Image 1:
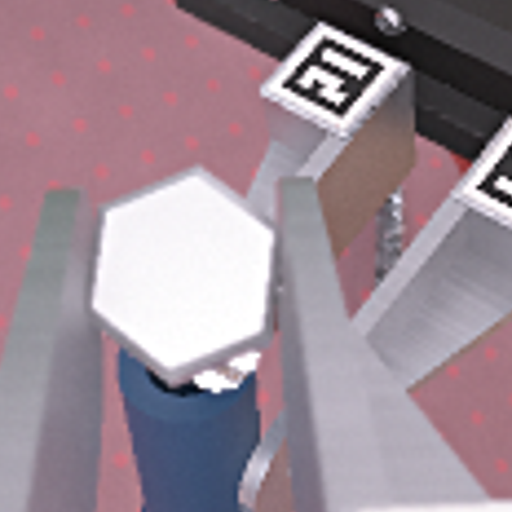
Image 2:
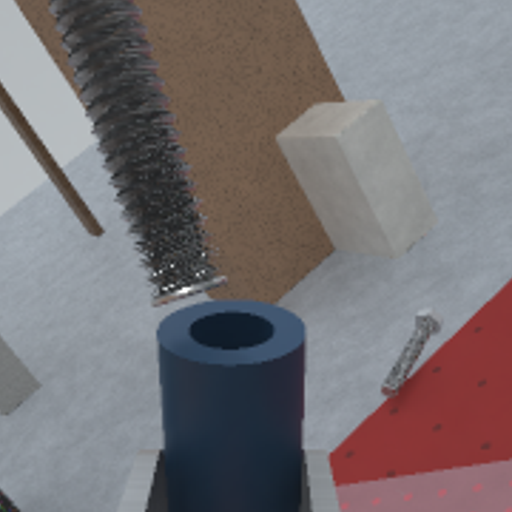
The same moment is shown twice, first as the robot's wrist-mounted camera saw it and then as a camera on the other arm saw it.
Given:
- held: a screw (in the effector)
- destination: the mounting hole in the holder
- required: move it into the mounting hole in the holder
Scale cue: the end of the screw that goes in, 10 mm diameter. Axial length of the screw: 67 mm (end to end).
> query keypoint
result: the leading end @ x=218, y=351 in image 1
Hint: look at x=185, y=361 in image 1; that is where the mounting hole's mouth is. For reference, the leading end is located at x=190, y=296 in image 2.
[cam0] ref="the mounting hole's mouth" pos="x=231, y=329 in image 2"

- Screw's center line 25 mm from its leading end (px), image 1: x=208, y=328
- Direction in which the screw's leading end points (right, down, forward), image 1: [0.04, 0.20, 0.98]
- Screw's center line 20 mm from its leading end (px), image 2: x=134, y=127
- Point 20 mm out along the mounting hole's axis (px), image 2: x=229, y=165
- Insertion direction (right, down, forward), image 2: [0.00, 0.85, 0.53]
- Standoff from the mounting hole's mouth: 5 mm
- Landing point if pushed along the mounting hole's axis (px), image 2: x=191, y=335
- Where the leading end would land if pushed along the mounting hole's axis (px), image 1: x=221, y=373
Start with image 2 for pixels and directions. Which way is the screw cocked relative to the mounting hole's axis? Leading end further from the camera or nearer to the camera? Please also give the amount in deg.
Nearer, 23.1°
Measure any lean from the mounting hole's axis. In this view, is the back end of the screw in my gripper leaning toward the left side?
Yes
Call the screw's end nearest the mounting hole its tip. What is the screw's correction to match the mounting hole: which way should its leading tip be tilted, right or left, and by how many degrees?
Left, 16.7 degrees
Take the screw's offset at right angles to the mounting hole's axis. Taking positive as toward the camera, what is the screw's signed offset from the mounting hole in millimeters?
+1 mm
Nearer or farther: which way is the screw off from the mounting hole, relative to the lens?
Nearer
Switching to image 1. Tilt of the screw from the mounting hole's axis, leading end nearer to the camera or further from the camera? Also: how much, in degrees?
Further, 28.1°
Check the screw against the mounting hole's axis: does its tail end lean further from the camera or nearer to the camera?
Nearer
